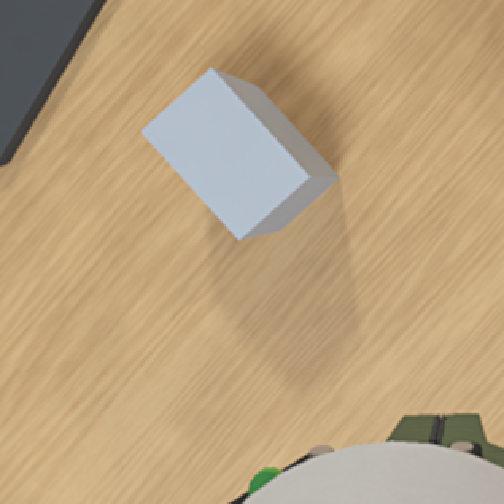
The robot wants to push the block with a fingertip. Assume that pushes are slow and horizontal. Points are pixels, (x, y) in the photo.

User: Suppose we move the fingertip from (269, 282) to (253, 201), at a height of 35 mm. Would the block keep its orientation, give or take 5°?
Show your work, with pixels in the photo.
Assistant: In the photo, it goes mostly up.
The center of mass is at (249, 156). Projected to the push's height, it's at (243, 155).
The push's line passes through the center of mass.
Pushing up, through the center of mass, slides it with almost no turn.
Answer: Yes.
